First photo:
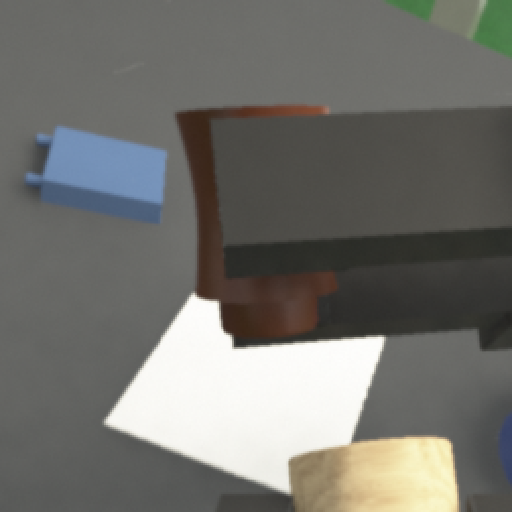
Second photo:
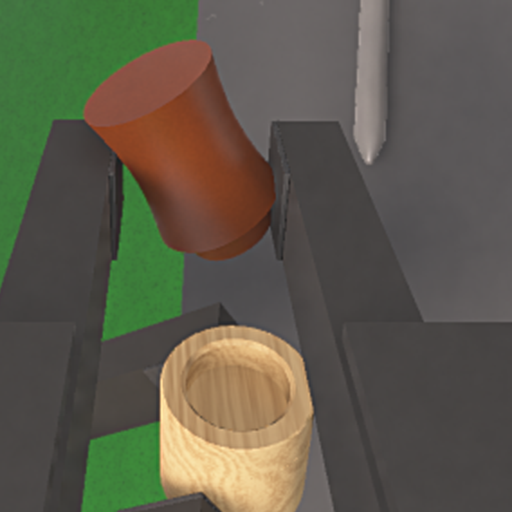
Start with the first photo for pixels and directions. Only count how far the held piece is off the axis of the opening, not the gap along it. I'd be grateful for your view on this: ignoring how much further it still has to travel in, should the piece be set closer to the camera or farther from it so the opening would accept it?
farther
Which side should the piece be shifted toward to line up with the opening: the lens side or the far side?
the far side
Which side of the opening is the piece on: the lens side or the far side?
the lens side
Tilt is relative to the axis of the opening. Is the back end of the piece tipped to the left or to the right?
right
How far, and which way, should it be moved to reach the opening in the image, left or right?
17.7 mm right
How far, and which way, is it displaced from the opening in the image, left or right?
17.7 mm left
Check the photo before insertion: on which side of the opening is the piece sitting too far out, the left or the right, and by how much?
The left, 17.7 mm
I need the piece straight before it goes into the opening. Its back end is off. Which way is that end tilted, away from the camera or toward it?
Toward the camera.
